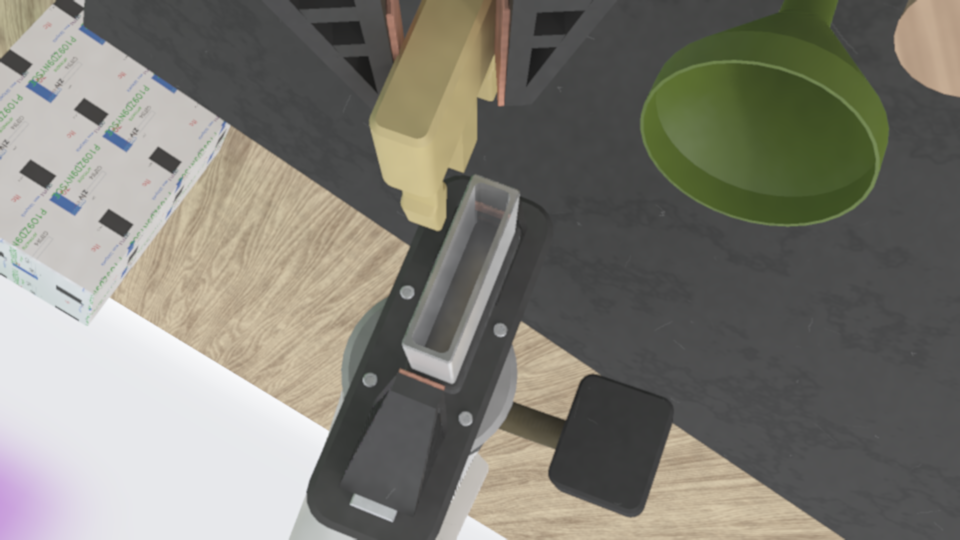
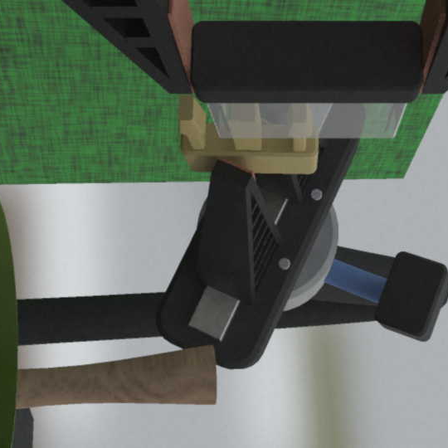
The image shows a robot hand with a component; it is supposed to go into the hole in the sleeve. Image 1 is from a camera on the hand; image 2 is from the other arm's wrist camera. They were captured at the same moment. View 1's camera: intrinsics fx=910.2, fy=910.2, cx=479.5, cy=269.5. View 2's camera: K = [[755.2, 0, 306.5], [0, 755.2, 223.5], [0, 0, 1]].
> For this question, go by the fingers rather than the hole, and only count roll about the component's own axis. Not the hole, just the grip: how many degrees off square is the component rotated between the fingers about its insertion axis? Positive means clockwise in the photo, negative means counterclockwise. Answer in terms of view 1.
24°
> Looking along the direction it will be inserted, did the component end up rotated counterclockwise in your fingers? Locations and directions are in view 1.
No
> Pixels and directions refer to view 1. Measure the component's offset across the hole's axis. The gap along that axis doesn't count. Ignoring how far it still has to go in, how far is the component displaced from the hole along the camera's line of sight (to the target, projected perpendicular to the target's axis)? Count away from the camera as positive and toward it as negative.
+18.9 mm
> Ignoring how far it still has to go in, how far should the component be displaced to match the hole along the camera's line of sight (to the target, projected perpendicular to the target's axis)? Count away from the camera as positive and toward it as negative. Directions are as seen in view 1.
-18.9 mm
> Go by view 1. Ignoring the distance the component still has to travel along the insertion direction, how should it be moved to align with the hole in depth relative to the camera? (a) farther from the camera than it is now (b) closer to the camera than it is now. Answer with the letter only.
b
